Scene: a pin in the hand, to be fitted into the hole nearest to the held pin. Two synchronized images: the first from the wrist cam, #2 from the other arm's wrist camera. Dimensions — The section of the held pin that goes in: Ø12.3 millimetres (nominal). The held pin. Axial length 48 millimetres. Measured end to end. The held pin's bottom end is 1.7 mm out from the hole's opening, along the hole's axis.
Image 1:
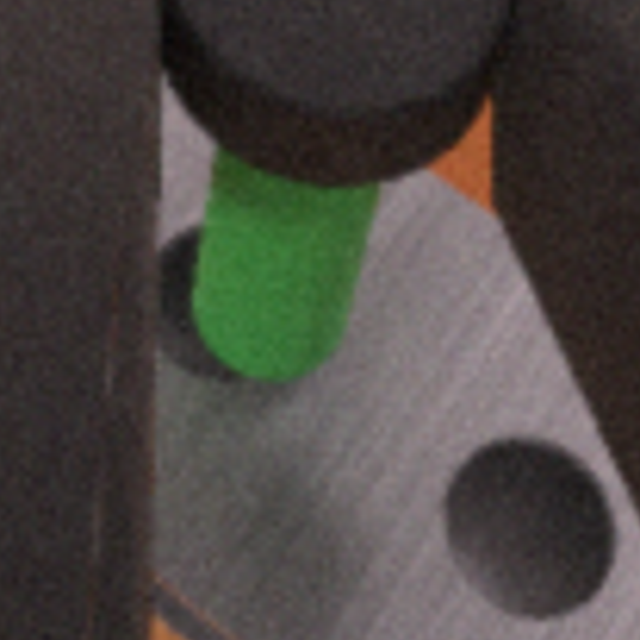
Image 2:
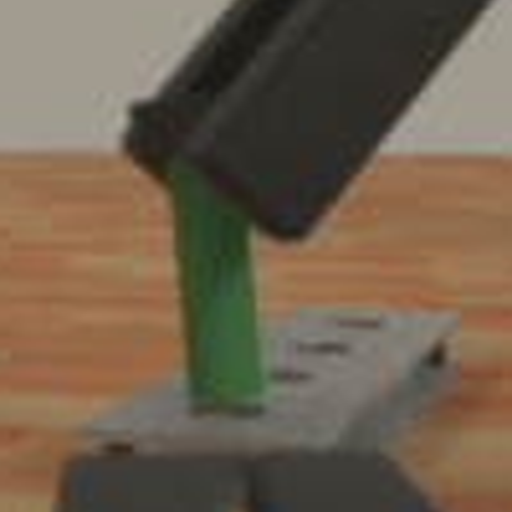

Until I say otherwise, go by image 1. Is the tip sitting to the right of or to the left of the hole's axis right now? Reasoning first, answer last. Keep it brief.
Tip at (270, 302), hole at (223, 298)
Gap along the axis ≈ 1.7 mm
Pushed straight in, it lands at (270, 311)
Its miss has a component of 47.8 px right
Scale that way ≈ 12.54 px/mm
Offset = 47.8 / 12.54 = 3.8 mm
Final answer: right
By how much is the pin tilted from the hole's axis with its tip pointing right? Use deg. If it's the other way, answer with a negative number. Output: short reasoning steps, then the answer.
Tip at (270, 302)
30 mm back along its center line: (310, 104)
If it were straight, that would be at (286, 132)
The difference has a component of 23.1 px right
At about 14.59 px/mm, that's 23.1 / 14.59 = 1.6 mm
Its rear end leans asin(1.6 / 30) = 3° that way, so its tip points left
Final answer: -3
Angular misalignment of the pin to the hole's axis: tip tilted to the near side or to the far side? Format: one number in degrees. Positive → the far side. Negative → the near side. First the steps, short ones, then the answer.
If it were straight, the pin would be seen about 21° from end-on
It's seen about 26° from end-on
Its rear end leans 26 - 21 = 5° to the far side, so its tip points to the near side
Final answer: -5
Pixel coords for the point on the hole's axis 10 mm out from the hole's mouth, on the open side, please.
(225, 247)
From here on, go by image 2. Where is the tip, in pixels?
(225, 395)
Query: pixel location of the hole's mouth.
(226, 410)
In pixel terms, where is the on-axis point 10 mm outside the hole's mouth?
(227, 349)
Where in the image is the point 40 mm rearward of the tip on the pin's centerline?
(203, 147)
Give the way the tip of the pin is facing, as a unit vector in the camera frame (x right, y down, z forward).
[0.09, 1.00, 0.03]
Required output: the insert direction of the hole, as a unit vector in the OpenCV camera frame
[0.01, 1.00, 0.07]
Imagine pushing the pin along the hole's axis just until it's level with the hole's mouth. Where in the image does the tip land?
(225, 405)
